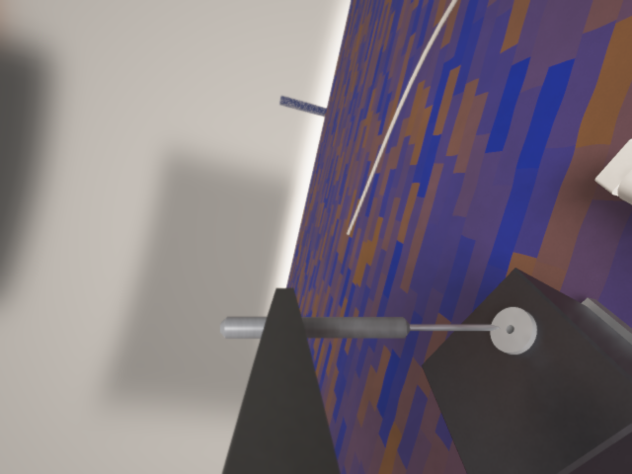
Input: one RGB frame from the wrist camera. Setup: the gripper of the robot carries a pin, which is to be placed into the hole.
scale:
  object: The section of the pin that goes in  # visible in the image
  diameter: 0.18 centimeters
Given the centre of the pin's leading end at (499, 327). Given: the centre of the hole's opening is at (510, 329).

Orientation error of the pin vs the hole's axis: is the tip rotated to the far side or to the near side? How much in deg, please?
Near side, 11°
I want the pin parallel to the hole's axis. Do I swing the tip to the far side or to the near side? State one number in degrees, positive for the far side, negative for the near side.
11
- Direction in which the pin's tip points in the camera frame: [1.00, 0.02, 0.09]
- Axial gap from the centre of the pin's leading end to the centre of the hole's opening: 3.9 mm
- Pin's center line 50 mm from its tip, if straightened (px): (360, 262)
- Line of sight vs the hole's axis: 41°
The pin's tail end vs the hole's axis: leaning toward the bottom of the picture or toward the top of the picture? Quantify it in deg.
Down, 24°
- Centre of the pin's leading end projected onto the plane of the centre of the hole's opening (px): (509, 331)
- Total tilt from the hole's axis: 26°
